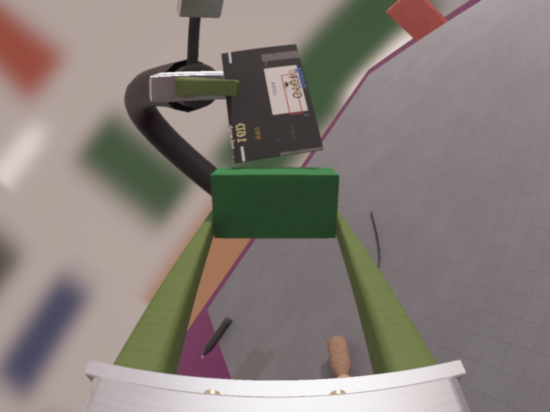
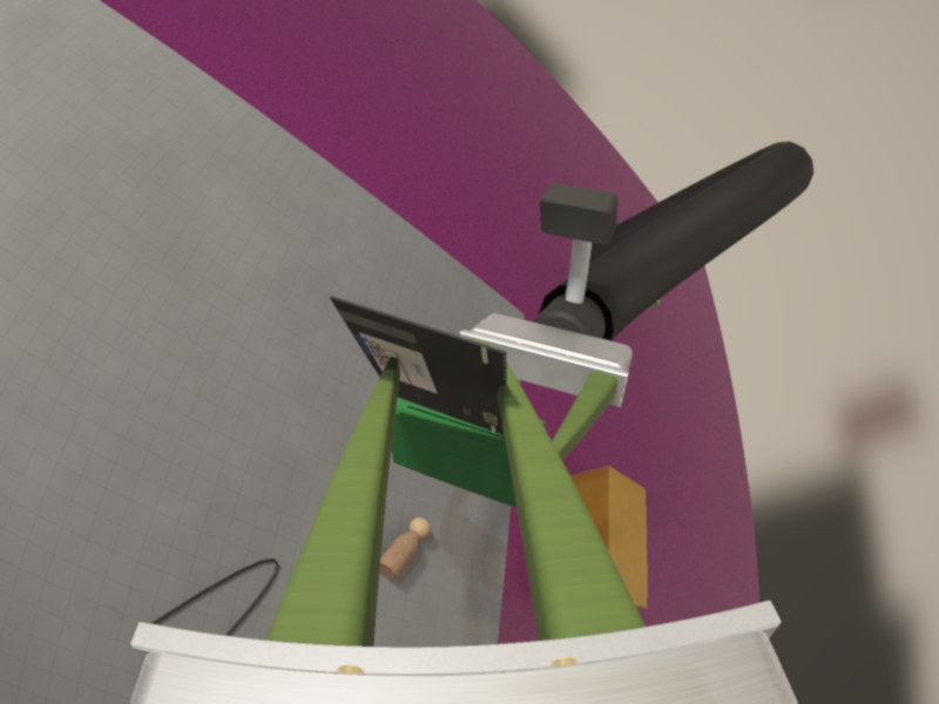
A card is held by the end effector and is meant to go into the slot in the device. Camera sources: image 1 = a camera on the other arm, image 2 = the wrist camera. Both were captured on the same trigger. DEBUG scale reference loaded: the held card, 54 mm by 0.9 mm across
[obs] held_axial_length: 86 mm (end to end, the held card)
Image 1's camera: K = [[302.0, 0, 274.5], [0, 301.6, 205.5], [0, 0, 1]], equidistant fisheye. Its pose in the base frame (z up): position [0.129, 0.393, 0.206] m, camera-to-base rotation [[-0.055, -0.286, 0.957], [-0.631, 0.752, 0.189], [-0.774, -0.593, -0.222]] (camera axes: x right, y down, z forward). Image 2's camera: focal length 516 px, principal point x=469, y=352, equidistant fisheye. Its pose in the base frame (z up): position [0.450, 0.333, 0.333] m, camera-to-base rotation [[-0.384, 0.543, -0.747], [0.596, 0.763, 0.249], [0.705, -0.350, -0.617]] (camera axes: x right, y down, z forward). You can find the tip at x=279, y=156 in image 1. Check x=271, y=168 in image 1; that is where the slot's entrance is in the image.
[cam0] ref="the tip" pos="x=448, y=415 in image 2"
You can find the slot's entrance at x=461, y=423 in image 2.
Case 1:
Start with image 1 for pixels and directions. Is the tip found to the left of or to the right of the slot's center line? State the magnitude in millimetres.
4.3 mm right
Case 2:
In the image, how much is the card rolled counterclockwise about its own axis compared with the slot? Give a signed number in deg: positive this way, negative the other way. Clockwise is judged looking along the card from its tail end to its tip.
3
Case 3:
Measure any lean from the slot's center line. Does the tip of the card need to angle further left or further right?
Further left
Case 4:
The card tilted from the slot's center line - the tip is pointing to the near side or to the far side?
Near side
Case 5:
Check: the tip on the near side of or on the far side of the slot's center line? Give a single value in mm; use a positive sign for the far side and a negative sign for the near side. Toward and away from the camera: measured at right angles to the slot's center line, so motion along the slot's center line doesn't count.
3.8
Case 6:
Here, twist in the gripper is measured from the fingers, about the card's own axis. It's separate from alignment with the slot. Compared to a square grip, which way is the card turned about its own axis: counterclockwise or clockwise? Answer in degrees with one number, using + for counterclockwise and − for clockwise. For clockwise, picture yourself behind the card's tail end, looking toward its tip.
-24
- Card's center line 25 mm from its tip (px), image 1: x=272, y=119
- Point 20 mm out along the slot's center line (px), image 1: x=271, y=134
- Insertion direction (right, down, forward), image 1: [0.00, 0.96, 0.29]
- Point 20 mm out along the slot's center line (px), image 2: x=460, y=388
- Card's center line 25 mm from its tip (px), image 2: x=440, y=395
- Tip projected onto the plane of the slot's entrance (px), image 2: x=448, y=426
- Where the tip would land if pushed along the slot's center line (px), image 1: x=279, y=167
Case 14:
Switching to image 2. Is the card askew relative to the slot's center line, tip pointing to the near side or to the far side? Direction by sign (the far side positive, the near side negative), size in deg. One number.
30
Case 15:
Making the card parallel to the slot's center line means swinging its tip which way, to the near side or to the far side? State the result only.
Near side
